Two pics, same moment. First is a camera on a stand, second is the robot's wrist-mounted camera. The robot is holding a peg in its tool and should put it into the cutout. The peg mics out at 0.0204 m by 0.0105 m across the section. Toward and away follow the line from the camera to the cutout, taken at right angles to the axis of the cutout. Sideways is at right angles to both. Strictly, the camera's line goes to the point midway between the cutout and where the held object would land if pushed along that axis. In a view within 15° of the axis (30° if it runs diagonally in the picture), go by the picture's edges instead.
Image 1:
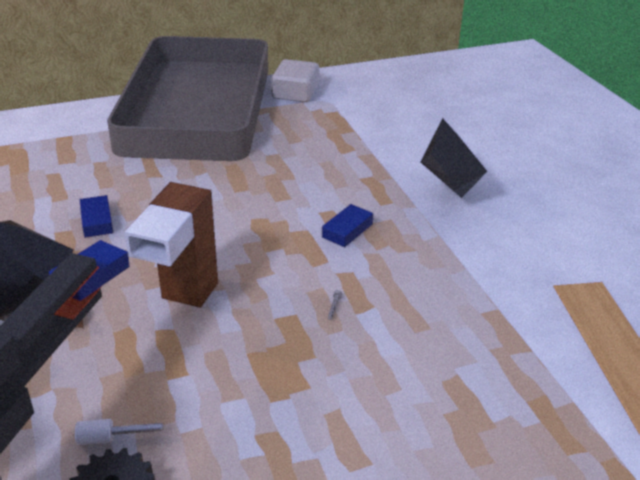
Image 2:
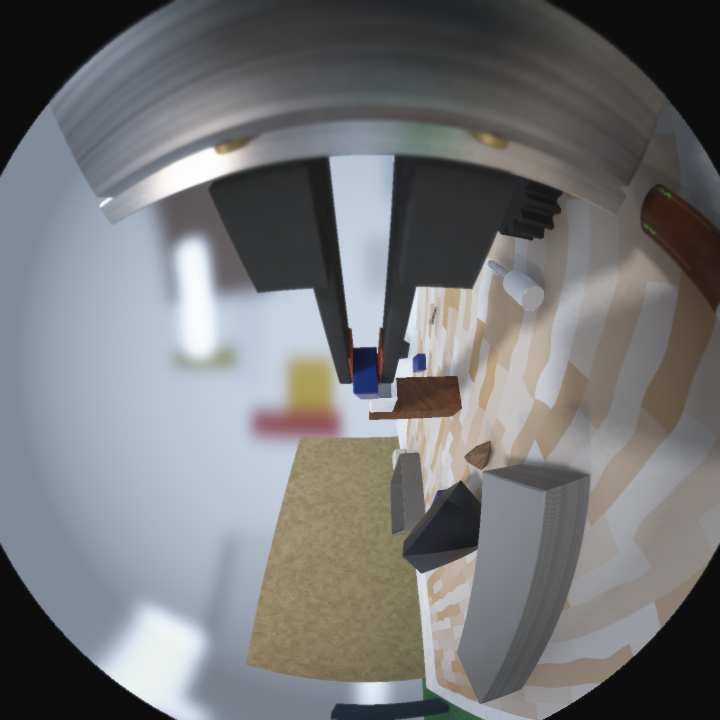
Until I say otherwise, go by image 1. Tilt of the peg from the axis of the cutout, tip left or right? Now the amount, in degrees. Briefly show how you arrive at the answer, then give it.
Tip at [115, 252]
10 mm back along its center line: [102, 261]
If it were straight, that would be at [105, 263]
The difference has a component of 4.1 px left
At about 1.94 px/mm, that's 4.1 / 1.94 = 2.1 mm
Its rear end leans asin(2.1 / 10) = 12° that way, so its tip points right
Answer: Right, 12°
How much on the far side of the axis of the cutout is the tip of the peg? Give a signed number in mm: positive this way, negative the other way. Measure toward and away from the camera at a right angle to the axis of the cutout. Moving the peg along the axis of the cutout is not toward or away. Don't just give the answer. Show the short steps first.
Image 1: tip at [115, 252], cutout at [147, 249]
Image 2: tip at [369, 381], cutout at [383, 381]
Let g be the gap along the axis, d the offset away from image 1's camera, and s the offset to the right in image 1
s ≈ -11.6 mm
In image 1 it looks 12.4 mm out along the axis: 0.73 g + 0.68 d + 0.01 s = 12.4
In image 2 it looks -7.7 mm across the axis (right is positive): 0.89 d + 0.46 s = -7.7
Solving: g = 19.6 mm, d = -2.7 mm
Answer: -2.7
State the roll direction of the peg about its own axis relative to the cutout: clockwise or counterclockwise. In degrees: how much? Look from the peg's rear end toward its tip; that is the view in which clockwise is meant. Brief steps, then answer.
Across its tip, its midline runs from [114, 245] to [116, 260]
Matched to the cutout, that would run from [114, 245] to [116, 260]
So it's rolled about 0°
Answer: 0°
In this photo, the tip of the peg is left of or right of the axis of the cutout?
Left
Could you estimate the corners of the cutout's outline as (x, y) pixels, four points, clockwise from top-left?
[127, 235], [165, 243], [167, 262], [130, 254]
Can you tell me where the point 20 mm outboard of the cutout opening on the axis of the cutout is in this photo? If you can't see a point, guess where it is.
[129, 269]
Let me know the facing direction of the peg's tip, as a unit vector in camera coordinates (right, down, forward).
[0.52, -0.45, 0.73]
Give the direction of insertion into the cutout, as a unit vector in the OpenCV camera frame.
[0.32, -0.55, 0.77]
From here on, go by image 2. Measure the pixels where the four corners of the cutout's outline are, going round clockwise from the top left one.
[372, 365], [392, 364], [393, 397], [373, 398]
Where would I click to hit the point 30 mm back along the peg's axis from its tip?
[366, 372]
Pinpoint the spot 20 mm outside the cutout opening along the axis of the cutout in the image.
[384, 368]
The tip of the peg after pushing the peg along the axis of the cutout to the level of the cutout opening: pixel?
[369, 392]
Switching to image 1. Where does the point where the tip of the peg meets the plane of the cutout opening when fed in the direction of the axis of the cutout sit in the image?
[133, 232]
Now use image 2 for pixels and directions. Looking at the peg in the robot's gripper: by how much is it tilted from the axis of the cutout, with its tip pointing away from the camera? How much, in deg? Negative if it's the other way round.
13
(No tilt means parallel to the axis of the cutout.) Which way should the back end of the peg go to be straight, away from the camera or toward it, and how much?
Away from the camera, 13 degrees.
